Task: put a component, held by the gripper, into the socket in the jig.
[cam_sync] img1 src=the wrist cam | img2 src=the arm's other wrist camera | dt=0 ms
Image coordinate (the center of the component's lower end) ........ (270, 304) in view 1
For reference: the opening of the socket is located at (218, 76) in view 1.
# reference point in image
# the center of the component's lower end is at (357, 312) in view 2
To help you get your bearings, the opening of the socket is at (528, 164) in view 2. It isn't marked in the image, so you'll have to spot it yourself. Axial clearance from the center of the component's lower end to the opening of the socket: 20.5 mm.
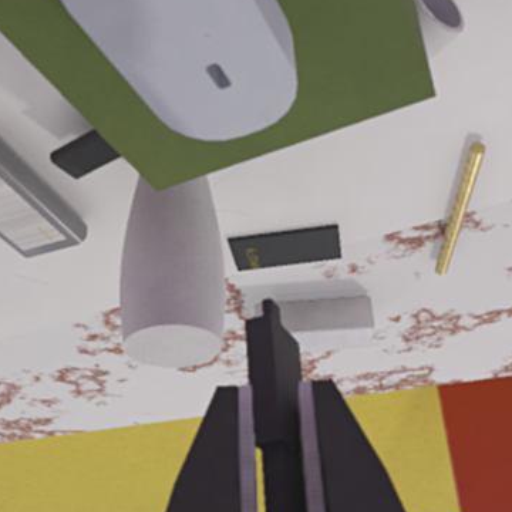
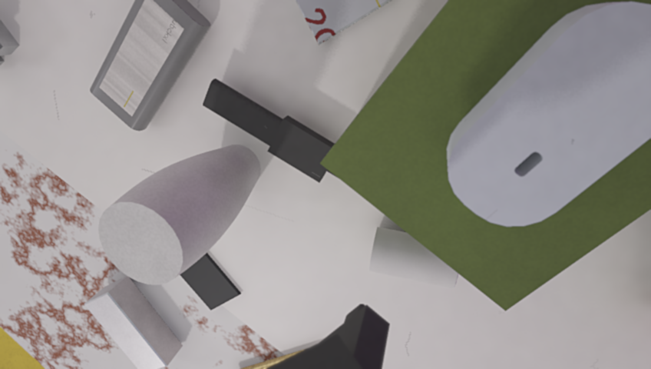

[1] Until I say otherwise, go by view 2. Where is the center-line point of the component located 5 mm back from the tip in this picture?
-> (351, 332)
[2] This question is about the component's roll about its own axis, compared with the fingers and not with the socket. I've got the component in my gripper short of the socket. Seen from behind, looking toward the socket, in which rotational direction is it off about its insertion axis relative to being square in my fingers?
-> Counter-clockwise
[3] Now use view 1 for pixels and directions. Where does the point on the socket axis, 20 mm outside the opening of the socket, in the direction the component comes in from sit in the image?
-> (222, 179)
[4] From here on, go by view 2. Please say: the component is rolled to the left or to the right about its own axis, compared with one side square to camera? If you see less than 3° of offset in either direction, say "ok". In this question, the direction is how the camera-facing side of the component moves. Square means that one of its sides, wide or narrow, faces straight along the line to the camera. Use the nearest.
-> right
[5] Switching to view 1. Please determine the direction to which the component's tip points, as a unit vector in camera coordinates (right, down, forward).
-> [-0.07, -0.88, 0.46]
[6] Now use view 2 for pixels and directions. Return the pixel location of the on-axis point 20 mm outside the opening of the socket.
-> (556, 211)
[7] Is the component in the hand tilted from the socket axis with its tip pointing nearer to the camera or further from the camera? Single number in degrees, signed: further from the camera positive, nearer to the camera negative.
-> -1
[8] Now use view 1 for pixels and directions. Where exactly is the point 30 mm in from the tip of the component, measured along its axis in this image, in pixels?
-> (283, 464)
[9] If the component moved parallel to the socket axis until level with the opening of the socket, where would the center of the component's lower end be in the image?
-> (264, 213)
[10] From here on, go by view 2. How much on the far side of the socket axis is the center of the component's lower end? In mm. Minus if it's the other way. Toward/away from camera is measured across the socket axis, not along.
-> 20.0
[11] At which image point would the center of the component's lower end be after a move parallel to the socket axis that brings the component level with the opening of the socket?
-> (373, 252)
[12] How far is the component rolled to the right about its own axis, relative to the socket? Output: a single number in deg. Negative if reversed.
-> 2
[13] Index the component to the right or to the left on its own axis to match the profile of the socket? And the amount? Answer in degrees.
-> left, 2°
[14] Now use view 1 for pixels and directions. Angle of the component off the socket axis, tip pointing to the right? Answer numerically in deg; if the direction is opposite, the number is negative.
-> 0
